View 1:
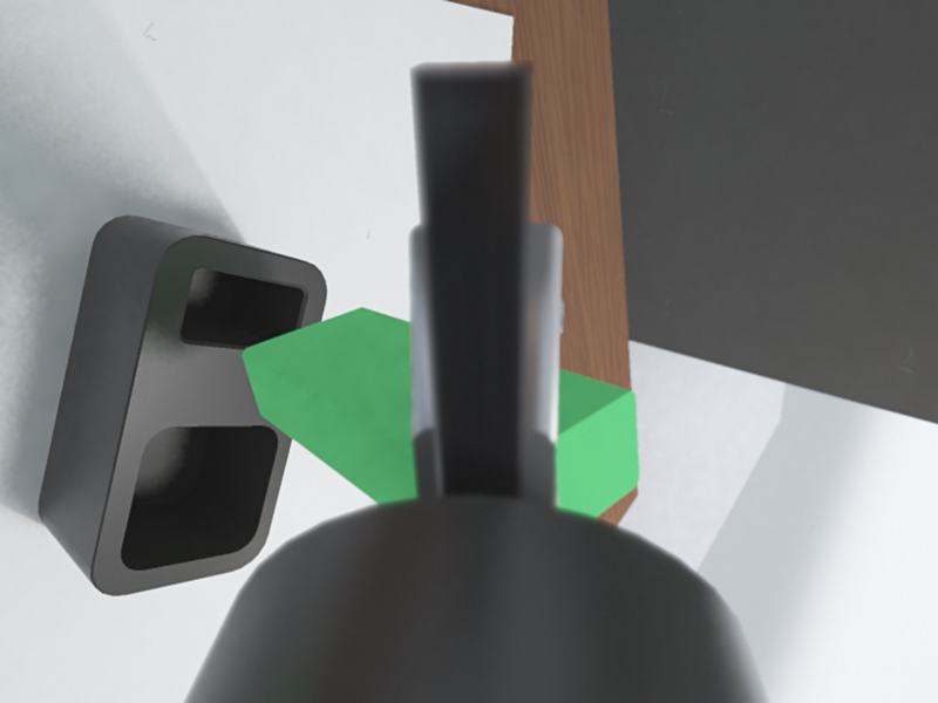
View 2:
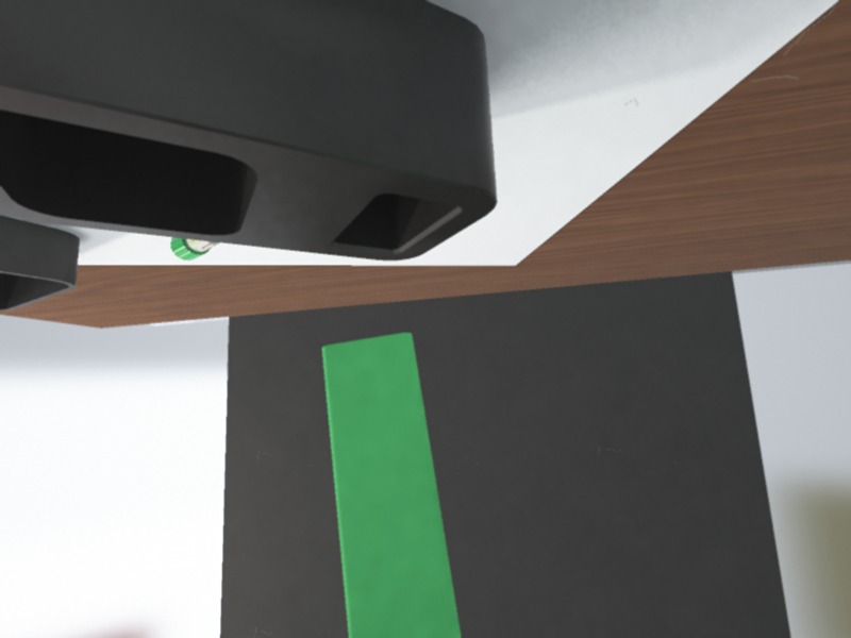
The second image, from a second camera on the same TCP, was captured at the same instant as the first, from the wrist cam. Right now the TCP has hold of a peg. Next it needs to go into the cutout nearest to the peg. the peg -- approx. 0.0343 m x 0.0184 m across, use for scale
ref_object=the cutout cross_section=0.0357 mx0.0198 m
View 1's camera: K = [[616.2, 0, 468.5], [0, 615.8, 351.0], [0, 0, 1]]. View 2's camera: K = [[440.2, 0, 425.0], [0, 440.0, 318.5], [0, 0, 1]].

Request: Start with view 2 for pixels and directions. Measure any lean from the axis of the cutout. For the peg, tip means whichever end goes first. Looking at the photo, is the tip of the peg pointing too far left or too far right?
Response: It's pointing too far left.
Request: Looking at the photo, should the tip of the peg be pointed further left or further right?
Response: It should be pointed further right.
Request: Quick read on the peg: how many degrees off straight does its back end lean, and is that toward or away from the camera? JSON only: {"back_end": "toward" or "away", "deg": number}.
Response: {"back_end": "toward", "deg": 10}
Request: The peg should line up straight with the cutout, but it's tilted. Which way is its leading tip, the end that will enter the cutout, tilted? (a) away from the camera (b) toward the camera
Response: a
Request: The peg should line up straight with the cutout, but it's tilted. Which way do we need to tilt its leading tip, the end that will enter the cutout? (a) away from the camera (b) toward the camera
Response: b
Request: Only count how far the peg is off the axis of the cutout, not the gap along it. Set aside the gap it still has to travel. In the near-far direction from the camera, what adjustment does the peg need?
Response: Move it farther from the camera.
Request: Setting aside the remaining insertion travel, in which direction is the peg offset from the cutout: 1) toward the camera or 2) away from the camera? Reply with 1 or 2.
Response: 1
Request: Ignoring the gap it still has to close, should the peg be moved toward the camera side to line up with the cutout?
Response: No
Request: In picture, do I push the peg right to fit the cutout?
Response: Yes
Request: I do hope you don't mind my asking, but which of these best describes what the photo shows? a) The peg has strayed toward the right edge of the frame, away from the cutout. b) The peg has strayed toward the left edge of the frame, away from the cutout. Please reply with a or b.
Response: b
